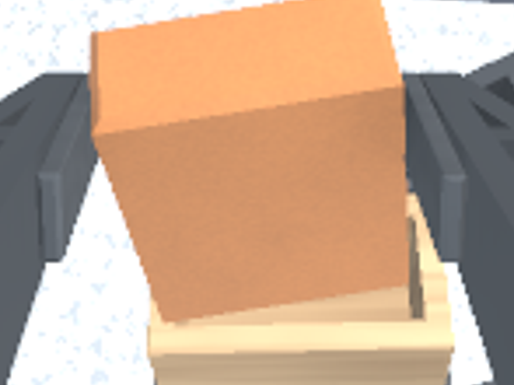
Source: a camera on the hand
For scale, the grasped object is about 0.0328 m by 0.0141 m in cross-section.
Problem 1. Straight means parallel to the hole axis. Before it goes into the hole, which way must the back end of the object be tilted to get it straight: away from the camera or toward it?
The back end must be tilted 5.5° toward the camera.
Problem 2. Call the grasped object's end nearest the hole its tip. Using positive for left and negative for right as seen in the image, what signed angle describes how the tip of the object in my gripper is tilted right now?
-3.8°
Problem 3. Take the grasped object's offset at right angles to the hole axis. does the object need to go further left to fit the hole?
no
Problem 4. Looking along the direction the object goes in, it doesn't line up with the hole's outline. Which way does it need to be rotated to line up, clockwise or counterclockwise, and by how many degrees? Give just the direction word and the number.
clockwise 6.3
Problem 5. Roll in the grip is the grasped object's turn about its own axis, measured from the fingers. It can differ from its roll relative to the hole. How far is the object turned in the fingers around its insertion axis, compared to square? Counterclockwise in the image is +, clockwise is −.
6.6°
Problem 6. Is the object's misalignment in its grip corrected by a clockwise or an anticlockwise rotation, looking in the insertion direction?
Clockwise
